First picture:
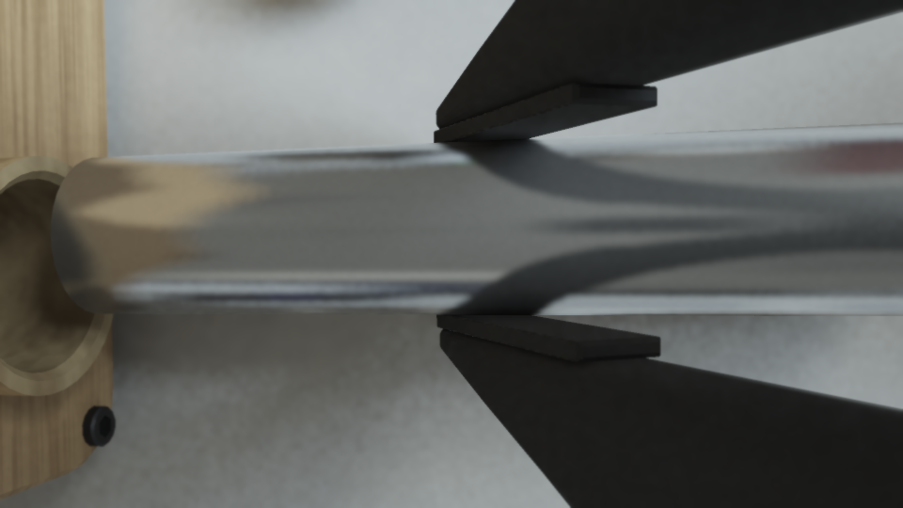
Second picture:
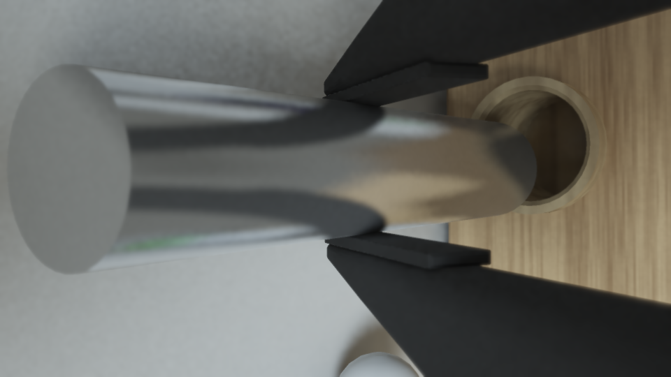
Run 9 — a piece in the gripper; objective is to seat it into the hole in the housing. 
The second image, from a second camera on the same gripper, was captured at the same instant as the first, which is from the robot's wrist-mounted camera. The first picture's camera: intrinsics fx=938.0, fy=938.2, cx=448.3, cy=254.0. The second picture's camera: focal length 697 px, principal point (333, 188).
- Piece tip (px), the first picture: (101, 235)
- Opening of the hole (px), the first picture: (48, 275)
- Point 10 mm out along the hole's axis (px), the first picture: (121, 274)
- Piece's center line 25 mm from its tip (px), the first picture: (284, 232)
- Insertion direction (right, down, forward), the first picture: [-0.97, 0.01, 0.24]
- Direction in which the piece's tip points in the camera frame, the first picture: [-0.97, 0.01, 0.24]
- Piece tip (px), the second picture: (490, 169)
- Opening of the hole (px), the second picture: (528, 145)
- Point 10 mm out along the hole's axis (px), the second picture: (509, 144)
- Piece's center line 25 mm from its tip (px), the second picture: (435, 169)
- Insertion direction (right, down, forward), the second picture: [0.58, -0.02, 0.81]
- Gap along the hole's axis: 2.5 mm
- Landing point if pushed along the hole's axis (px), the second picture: (495, 169)
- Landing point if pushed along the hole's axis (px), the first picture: (84, 236)

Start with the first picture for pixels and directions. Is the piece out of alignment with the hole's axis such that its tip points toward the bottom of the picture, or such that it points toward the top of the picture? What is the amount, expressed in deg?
0.0 deg

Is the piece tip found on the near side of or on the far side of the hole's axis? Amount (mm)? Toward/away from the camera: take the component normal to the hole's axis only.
7.2 mm to the far side

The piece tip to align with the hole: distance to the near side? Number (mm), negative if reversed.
7.2

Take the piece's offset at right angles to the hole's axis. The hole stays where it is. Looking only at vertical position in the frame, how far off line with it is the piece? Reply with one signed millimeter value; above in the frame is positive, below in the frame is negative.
+4.8 mm

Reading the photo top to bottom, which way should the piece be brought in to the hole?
Toward the bottom

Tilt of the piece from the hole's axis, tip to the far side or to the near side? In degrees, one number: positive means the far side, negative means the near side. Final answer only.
0.0
